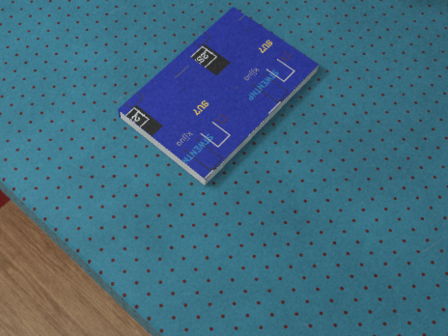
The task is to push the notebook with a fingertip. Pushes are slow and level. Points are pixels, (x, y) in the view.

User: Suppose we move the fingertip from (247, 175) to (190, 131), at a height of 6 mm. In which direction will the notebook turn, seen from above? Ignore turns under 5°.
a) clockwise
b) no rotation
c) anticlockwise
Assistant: a
